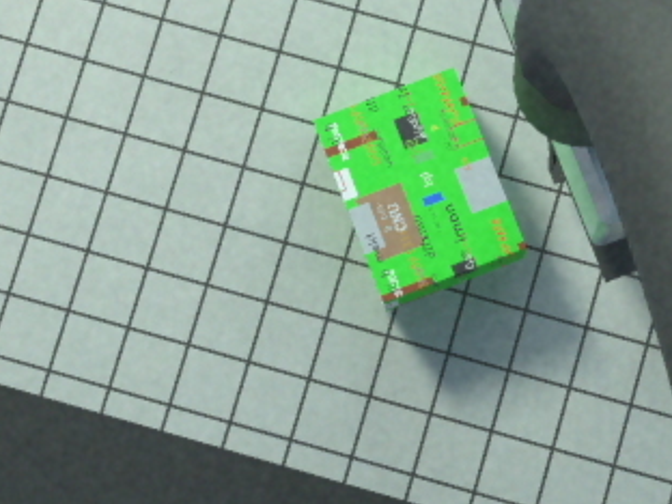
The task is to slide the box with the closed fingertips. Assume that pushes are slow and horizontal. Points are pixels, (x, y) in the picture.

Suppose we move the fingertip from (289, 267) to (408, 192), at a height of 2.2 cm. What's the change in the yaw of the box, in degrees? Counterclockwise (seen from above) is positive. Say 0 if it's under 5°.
0
